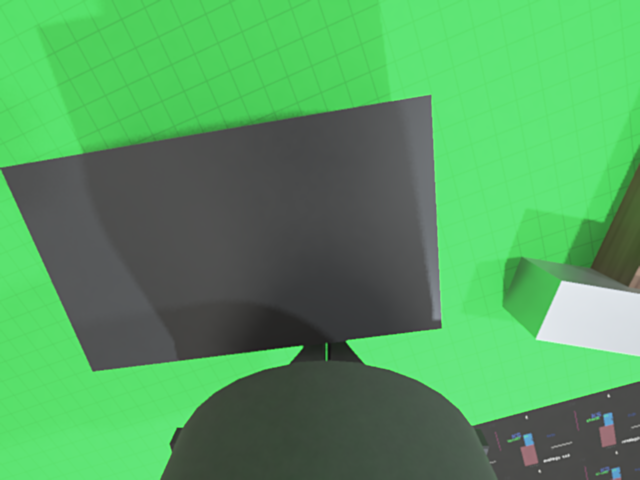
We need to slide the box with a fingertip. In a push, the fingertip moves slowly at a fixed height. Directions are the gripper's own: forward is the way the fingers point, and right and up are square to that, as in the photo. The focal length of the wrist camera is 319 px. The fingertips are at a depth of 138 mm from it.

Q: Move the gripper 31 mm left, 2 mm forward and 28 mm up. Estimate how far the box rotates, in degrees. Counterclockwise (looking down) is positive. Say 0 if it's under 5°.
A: -8

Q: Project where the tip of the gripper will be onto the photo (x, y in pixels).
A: (250, 282)

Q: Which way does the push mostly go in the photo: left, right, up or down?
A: left
